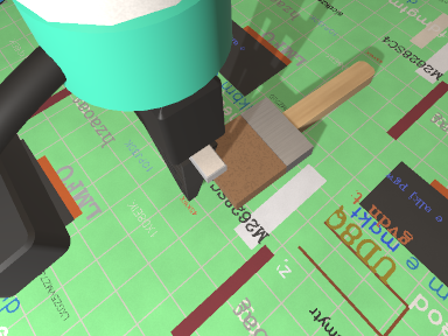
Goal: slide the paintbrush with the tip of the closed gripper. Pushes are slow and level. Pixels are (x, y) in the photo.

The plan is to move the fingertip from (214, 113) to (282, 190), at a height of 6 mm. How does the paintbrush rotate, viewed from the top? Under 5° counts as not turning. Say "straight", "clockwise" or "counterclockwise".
counterclockwise
